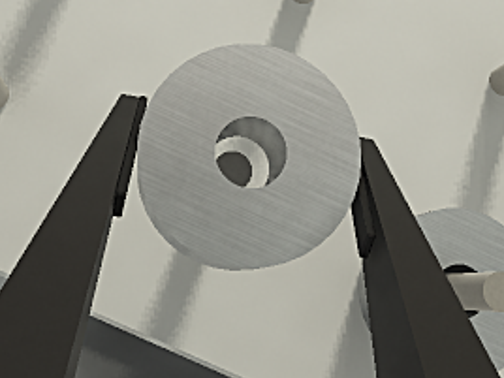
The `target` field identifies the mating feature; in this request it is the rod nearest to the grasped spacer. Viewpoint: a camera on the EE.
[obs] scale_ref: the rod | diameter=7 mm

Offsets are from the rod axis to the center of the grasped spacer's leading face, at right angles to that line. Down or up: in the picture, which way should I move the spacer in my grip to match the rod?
up
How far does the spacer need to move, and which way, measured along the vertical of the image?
1 mm toward the top
